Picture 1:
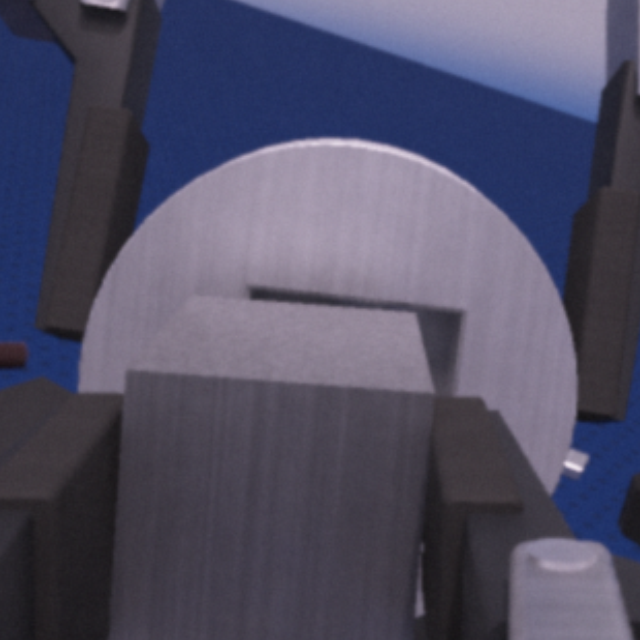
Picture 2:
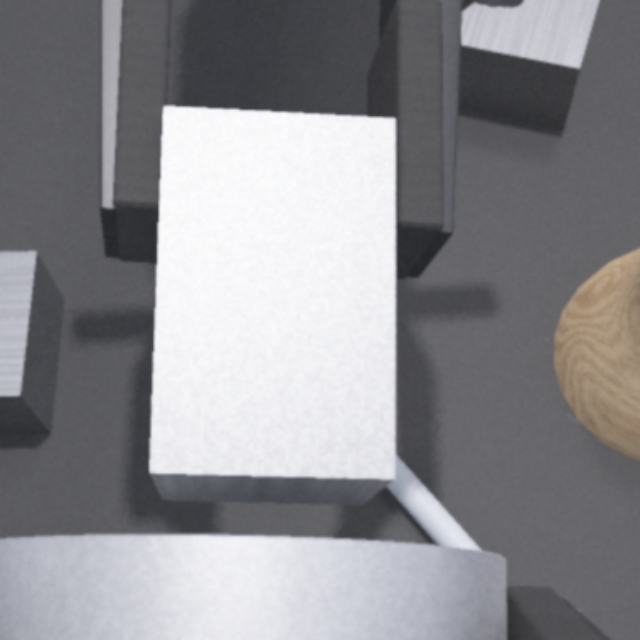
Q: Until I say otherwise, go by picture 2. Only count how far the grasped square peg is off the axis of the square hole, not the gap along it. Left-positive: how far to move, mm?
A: 6.4 mm
